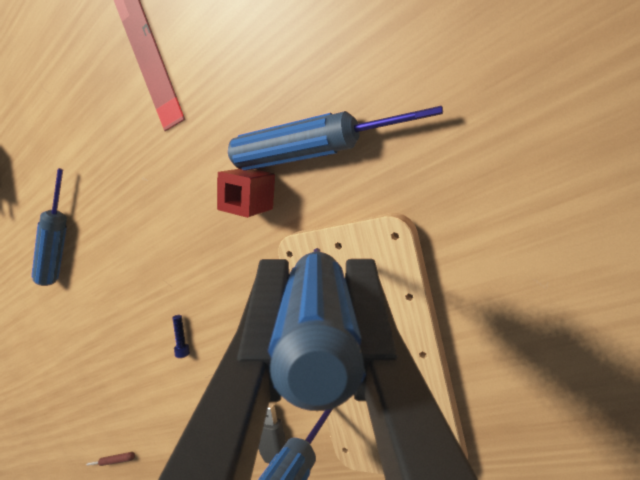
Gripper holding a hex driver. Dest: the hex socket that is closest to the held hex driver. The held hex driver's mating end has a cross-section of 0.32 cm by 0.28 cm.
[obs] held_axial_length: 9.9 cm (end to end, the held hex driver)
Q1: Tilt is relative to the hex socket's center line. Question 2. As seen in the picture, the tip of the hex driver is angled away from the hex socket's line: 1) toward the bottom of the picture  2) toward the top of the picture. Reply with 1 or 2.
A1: 1
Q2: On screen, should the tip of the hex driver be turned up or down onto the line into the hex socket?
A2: up
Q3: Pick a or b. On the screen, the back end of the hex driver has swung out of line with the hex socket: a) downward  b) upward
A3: b
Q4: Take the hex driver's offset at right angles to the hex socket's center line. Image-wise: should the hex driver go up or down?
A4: Down
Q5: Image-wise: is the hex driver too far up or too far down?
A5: Too far up
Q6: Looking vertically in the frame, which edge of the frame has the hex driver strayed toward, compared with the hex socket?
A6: The top edge
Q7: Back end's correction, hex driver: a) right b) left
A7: b
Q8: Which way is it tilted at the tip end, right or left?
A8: left
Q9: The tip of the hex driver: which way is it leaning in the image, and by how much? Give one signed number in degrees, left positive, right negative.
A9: 26°
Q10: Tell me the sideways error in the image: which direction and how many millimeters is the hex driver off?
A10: Left, 0.9 mm
